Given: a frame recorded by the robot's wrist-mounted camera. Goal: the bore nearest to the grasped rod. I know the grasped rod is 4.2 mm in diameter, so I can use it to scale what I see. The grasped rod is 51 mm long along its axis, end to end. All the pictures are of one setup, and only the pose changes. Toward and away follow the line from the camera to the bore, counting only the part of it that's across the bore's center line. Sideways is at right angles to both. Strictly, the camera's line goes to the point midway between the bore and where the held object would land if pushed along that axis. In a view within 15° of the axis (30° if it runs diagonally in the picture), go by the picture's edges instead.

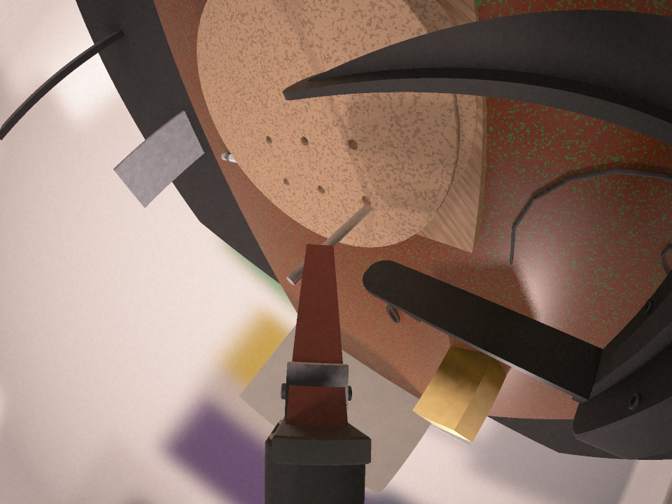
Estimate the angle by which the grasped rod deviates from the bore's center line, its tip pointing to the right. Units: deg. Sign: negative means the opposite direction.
3
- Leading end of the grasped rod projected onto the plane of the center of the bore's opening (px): [371, 204]

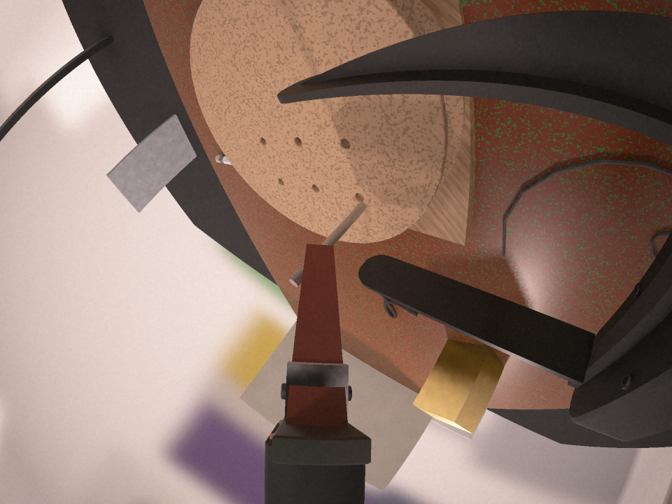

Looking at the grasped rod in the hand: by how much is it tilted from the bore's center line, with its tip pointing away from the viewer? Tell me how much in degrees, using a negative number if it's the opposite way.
2

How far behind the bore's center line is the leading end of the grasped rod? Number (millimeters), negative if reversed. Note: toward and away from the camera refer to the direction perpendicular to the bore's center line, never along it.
-2.6
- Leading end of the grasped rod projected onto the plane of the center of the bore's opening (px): [367, 200]

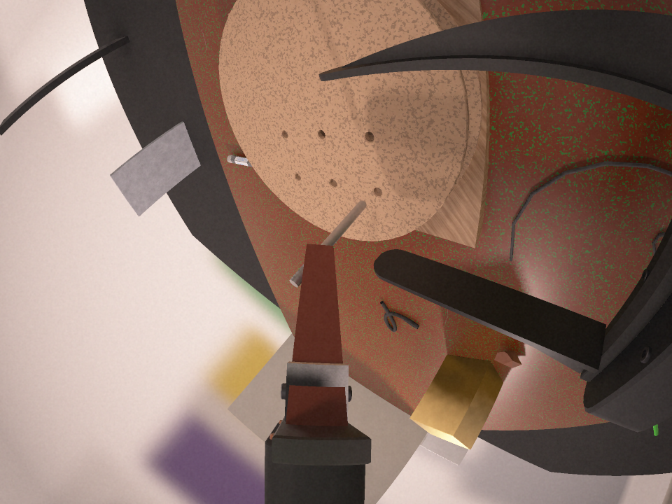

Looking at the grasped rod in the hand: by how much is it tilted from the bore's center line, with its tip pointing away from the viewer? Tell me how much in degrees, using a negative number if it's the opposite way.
-3

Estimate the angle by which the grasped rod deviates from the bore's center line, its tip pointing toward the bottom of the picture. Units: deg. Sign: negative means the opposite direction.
-5

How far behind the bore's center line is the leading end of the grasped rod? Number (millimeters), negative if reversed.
-1.1
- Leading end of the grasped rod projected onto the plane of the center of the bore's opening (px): [377, 190]

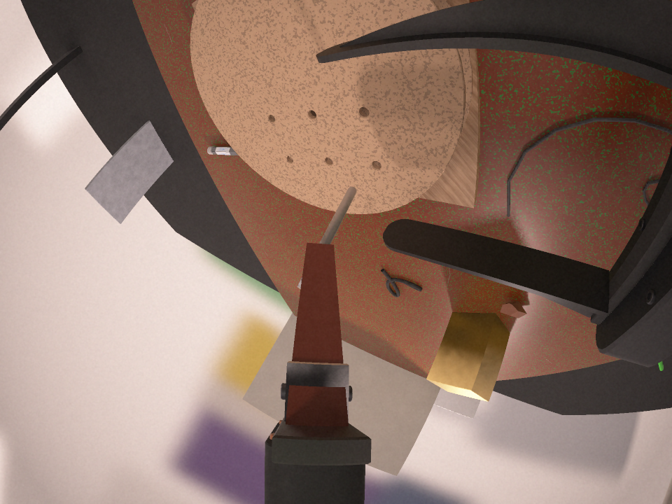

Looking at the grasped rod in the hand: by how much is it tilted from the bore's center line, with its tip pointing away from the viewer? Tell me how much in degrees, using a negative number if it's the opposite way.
-7

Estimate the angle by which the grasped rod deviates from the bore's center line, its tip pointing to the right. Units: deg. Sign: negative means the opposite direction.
-7
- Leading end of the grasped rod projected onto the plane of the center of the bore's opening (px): [372, 163]

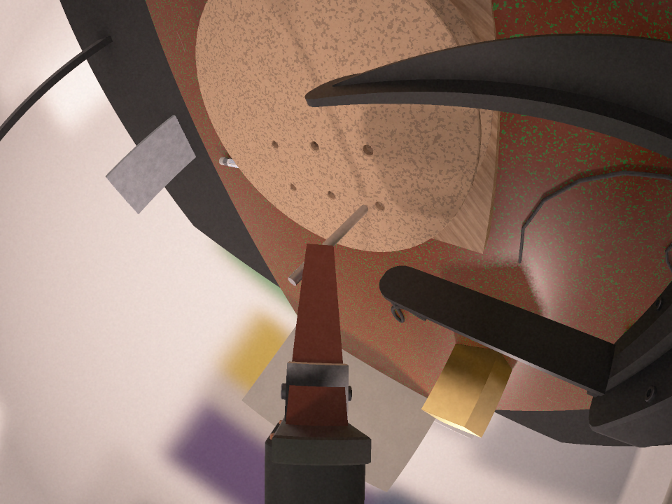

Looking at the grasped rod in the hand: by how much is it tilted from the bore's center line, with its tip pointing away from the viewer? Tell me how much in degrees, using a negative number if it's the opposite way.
2

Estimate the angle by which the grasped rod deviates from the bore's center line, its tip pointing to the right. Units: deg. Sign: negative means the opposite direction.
3

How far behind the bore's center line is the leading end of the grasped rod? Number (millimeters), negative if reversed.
4.4
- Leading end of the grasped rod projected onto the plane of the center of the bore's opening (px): [368, 204]

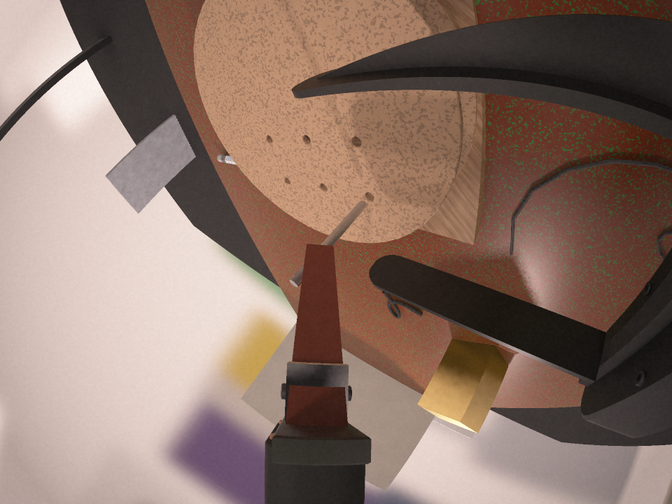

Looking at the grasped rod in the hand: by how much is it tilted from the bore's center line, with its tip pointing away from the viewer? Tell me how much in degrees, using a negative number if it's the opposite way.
0

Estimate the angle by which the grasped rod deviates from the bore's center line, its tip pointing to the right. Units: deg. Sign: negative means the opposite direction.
0

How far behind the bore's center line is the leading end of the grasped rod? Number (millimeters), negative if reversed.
0.0
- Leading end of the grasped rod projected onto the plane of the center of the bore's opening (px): [369, 197]

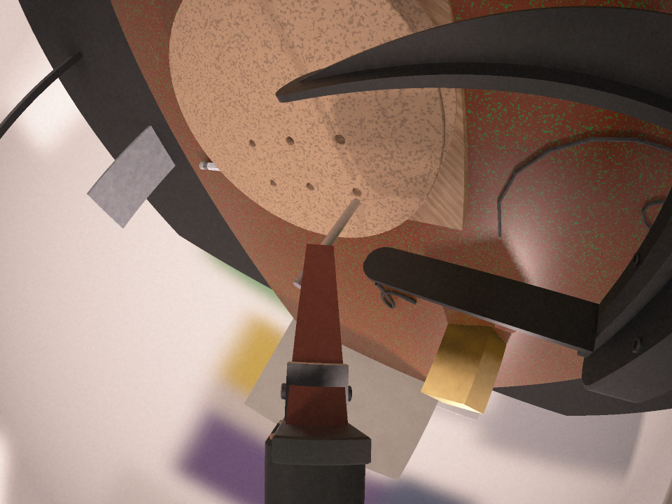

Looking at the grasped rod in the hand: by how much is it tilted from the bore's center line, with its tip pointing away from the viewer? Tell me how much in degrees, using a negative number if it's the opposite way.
2
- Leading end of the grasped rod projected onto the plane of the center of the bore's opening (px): [361, 195]
